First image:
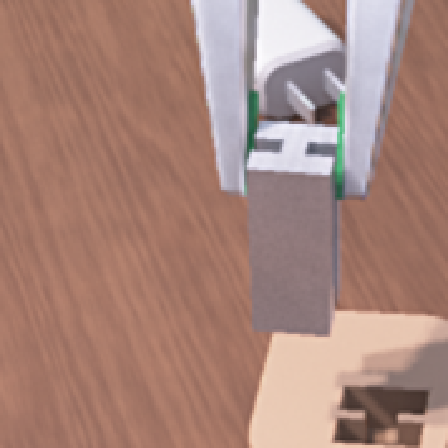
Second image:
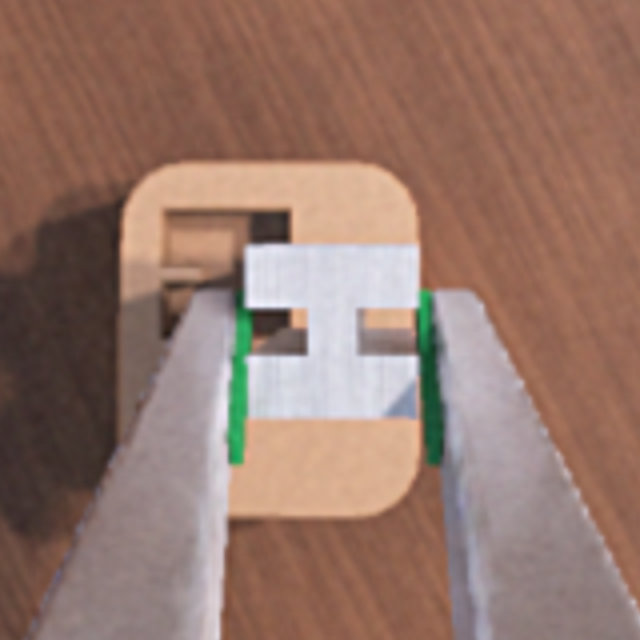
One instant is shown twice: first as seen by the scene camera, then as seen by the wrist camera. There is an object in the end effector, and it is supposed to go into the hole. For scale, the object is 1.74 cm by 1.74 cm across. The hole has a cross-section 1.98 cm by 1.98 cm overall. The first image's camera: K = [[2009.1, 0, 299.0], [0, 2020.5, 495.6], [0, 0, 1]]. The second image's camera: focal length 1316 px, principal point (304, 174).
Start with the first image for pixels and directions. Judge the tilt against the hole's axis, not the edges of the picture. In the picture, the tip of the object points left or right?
left

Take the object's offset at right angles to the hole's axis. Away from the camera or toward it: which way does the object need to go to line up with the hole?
toward

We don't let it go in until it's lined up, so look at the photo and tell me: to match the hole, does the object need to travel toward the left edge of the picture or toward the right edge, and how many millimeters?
Toward the right edge, 17.8 mm

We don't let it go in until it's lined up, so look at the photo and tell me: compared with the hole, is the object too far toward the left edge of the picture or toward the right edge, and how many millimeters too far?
Toward the left edge, 17.8 mm

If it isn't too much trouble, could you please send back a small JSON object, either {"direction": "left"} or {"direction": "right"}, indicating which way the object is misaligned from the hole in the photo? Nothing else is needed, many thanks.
{"direction": "left"}
